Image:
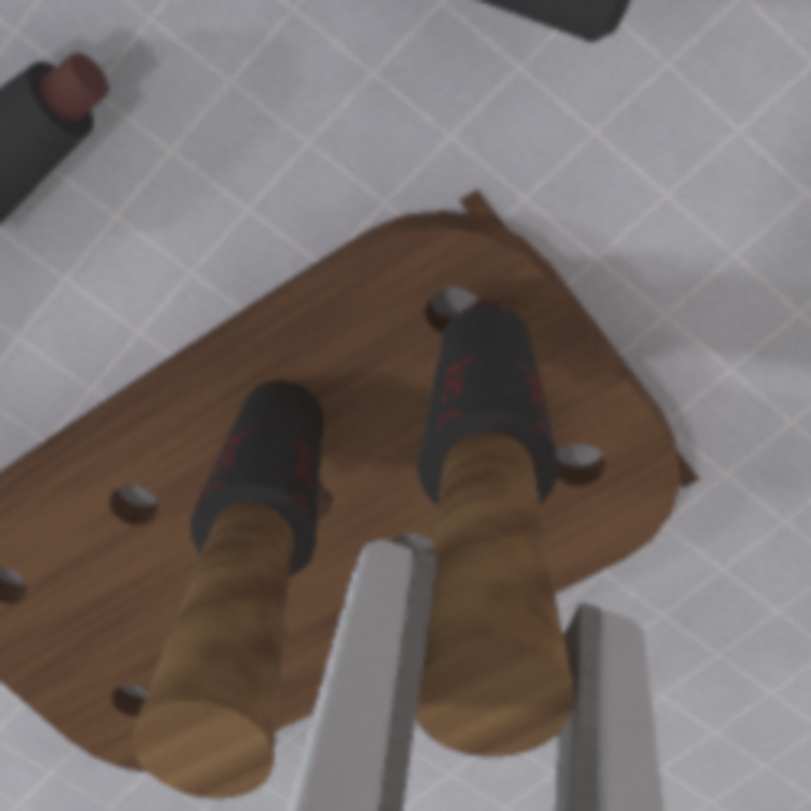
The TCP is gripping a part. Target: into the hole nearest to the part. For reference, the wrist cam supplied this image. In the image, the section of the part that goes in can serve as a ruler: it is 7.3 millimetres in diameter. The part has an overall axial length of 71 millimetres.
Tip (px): [486, 320]
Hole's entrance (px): [453, 312]
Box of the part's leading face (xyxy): [459, 298, 512, 342]
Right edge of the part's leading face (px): [512, 322]
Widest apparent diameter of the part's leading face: 53 px
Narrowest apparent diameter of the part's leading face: 44 px
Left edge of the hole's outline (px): [425, 309]
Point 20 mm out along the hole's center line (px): [444, 394]
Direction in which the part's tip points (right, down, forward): [-0.08, -0.61, 0.79]
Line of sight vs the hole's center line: 31 degrees
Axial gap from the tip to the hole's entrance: 1 mm
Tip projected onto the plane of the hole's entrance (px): [486, 315]
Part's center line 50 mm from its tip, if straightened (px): [468, 558]

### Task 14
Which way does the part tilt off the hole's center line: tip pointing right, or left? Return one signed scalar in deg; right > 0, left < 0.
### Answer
-3

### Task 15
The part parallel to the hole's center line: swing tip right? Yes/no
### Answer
Yes

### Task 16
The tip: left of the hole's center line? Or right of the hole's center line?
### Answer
Right

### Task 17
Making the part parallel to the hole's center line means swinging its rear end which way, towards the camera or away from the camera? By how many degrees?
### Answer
Towards, 1 degree
